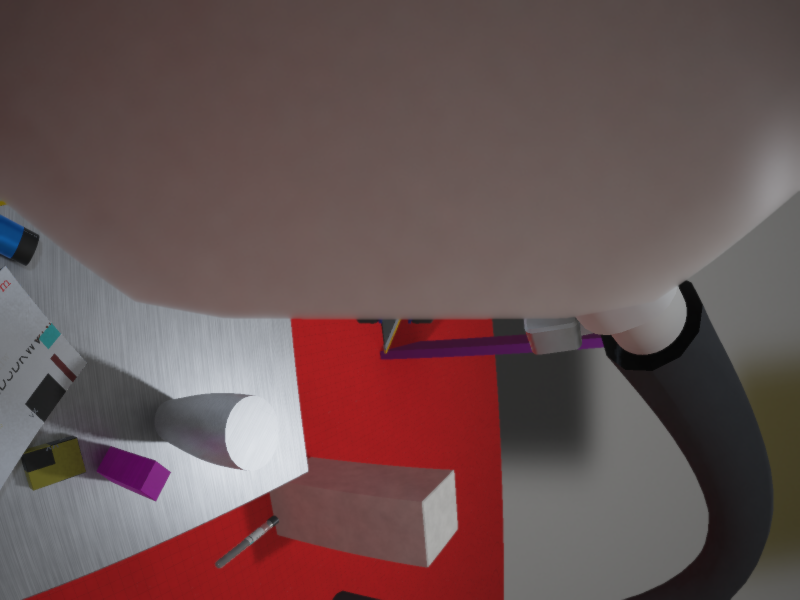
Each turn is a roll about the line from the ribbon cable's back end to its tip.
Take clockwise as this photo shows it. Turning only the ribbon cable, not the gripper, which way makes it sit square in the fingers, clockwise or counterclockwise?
Counterclockwise
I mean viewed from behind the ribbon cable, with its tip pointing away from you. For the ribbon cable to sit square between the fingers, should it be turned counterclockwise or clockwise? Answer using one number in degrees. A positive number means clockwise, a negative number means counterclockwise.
-22
